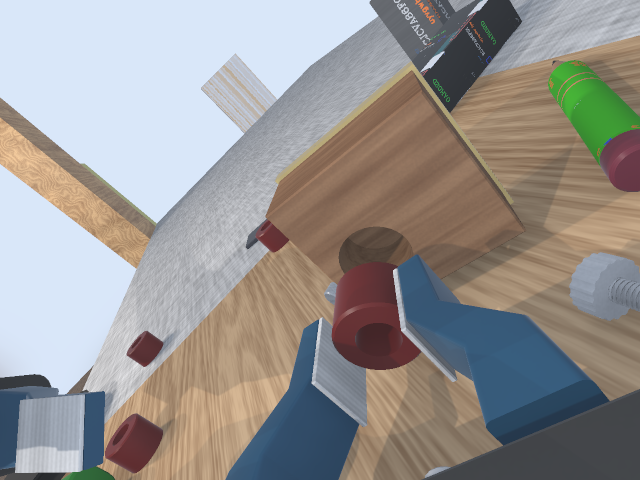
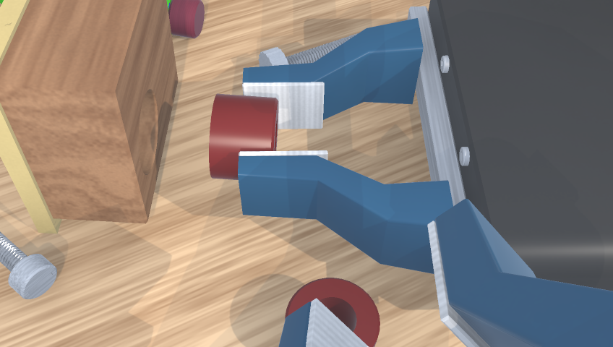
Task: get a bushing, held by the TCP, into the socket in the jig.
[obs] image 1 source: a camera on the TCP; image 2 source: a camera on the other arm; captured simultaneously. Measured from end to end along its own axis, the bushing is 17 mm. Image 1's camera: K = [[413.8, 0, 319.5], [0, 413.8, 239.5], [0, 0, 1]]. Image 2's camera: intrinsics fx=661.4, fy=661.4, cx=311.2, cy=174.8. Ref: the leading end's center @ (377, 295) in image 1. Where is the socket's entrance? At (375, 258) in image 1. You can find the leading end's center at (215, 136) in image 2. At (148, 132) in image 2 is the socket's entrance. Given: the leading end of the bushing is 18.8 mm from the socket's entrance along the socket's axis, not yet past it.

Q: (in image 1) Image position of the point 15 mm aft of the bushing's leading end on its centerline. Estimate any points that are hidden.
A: (378, 333)

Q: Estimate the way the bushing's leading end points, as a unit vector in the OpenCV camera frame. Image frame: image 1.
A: [0.10, -0.54, 0.83]

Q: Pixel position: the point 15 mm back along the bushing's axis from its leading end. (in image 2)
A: (267, 139)

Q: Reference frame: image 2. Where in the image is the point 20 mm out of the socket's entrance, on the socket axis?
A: (219, 136)

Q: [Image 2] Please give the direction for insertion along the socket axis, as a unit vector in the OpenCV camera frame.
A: [-1.00, -0.06, -0.03]

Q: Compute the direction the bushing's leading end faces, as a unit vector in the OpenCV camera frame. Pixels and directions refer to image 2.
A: [-1.00, -0.07, -0.02]

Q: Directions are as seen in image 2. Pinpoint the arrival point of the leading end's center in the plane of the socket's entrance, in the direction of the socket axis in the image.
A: (148, 132)

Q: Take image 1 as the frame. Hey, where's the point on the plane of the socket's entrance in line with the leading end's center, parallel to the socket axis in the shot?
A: (375, 258)
